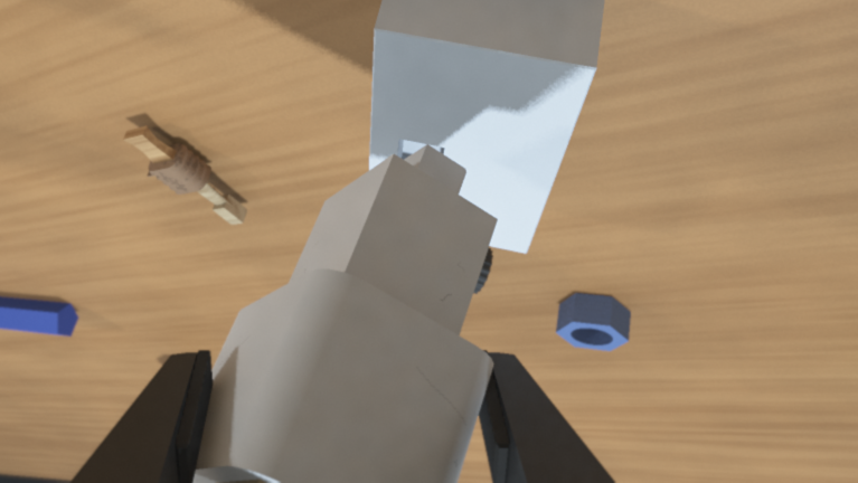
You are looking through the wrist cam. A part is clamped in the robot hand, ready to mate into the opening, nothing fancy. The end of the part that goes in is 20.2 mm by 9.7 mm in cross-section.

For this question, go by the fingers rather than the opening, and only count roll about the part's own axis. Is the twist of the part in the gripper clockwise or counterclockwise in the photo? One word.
clockwise
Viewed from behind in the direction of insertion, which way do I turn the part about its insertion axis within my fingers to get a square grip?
Anticlockwise
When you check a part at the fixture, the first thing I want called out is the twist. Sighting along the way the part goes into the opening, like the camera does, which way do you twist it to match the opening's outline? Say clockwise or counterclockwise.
counterclockwise
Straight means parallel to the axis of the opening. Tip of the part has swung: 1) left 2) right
2
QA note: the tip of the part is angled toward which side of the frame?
Right
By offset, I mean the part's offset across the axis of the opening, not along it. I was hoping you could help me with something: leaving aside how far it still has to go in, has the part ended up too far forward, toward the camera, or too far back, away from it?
forward
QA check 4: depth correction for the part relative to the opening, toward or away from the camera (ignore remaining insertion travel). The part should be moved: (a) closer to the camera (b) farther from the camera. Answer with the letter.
b
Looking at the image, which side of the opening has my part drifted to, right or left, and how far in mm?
Right, 0.8 mm
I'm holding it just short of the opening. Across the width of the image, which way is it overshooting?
To the right.
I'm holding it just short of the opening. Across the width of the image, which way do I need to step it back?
To the left.
